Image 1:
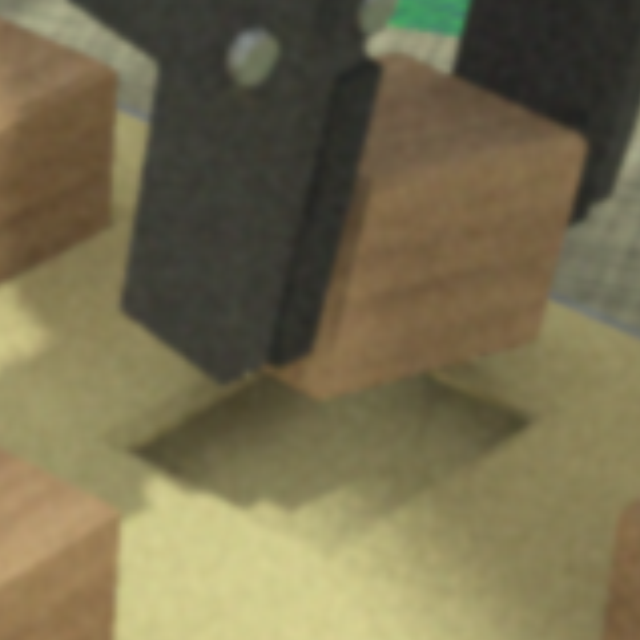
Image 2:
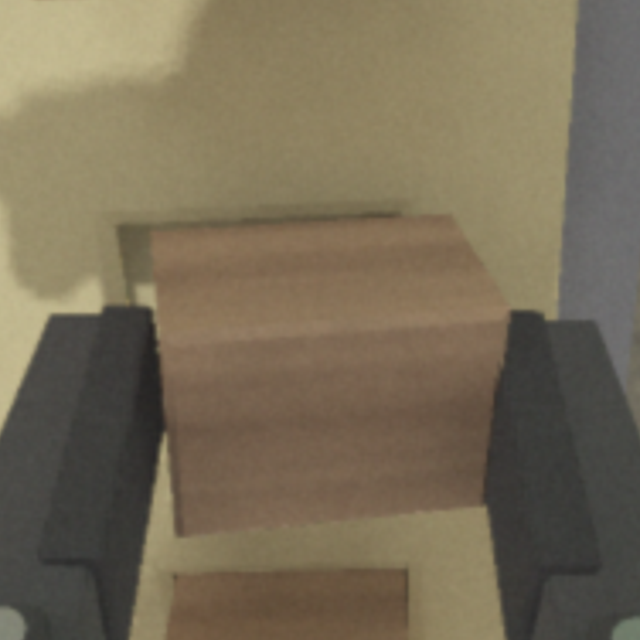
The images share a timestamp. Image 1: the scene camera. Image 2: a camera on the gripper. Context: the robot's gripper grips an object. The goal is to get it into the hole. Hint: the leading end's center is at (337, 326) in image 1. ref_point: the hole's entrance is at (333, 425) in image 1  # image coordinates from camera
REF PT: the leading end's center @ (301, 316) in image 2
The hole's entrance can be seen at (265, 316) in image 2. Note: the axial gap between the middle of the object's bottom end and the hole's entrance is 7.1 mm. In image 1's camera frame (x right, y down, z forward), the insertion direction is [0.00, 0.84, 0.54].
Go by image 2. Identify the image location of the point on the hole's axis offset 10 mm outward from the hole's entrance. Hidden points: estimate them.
(259, 361)
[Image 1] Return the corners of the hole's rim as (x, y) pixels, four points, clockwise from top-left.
(121, 440), (338, 316), (542, 409), (327, 543)
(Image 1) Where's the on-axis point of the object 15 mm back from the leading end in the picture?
(370, 181)
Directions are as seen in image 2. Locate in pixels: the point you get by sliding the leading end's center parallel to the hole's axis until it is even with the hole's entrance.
(303, 285)
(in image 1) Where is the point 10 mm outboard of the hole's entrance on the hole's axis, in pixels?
(341, 334)
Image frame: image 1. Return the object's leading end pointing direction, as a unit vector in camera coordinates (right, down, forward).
[-0.15, 0.89, 0.43]
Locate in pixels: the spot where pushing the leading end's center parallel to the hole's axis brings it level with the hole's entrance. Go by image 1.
(331, 390)
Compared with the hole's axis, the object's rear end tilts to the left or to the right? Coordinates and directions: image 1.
right
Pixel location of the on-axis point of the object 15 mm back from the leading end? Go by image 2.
(324, 391)
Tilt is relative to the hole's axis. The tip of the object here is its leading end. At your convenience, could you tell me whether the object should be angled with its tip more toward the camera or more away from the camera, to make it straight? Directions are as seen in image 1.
Away
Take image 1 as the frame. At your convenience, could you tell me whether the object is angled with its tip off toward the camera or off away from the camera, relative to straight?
Toward
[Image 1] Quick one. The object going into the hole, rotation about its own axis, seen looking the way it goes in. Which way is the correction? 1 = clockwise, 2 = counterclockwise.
2
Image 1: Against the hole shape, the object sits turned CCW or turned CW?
CW
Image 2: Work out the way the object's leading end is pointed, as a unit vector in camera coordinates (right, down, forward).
[-0.16, -0.52, 0.84]
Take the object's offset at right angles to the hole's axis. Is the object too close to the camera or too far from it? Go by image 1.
Too far
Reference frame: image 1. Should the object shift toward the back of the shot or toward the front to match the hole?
Toward the front
